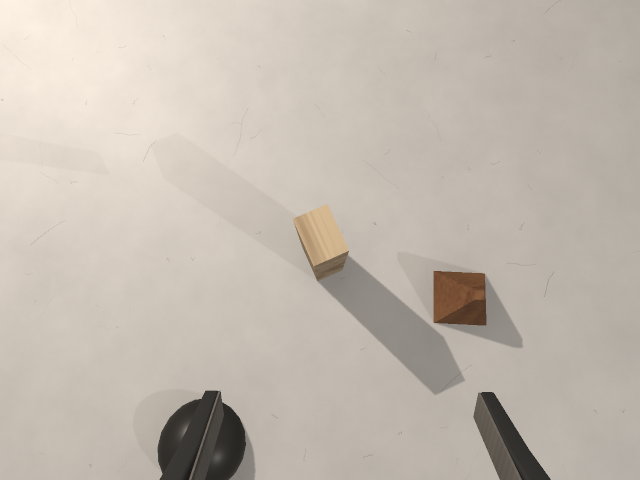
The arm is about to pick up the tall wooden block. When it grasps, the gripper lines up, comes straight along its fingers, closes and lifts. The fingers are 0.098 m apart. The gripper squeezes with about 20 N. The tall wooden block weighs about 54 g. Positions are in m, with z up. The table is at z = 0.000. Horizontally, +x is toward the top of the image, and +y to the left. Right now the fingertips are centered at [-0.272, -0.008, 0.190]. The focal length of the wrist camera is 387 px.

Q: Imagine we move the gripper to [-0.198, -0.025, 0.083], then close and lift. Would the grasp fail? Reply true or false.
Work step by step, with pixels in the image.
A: Open fingertips: [291, 256] and [432, 256]
Their height above the table: 0.083 m
Way in: clear.
The fingers overlap it by 0.024 m from their tips.
They only catch its edge, so the first finger pushes it aside.
Answer: true
